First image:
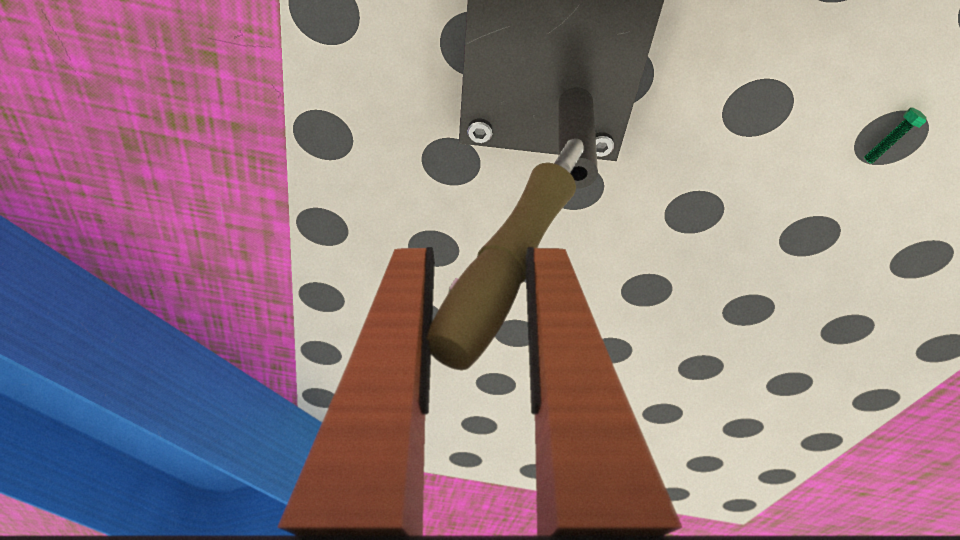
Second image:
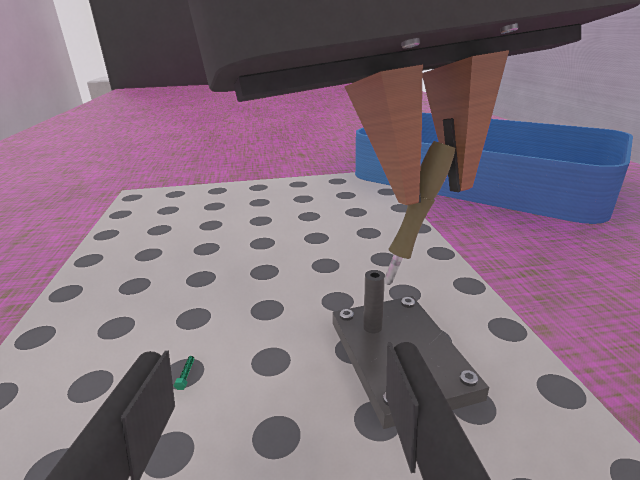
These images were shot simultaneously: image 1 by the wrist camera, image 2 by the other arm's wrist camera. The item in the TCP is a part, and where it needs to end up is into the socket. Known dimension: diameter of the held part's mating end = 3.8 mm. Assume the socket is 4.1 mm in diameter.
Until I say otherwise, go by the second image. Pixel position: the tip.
(387, 283)
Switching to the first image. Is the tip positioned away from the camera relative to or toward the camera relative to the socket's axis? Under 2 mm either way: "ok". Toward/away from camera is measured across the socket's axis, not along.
Toward
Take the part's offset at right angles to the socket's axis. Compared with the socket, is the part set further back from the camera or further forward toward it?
Further forward
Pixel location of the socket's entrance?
(578, 173)
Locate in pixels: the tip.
(577, 143)
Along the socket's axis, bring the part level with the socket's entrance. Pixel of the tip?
(577, 141)
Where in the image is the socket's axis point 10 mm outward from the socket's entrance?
(579, 203)
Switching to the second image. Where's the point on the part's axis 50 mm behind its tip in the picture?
(435, 167)
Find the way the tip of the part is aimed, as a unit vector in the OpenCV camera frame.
[-0.30, 0.90, 0.31]
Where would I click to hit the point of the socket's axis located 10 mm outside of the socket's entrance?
(375, 254)
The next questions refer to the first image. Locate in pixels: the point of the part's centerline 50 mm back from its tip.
(472, 312)
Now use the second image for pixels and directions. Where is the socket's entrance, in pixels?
(374, 275)
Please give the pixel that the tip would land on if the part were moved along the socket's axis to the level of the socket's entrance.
(387, 284)
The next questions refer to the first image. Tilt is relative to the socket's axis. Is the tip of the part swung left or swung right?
It's swung right.
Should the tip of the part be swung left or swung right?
It should be swung left.
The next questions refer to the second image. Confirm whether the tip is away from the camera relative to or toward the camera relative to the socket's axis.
Toward
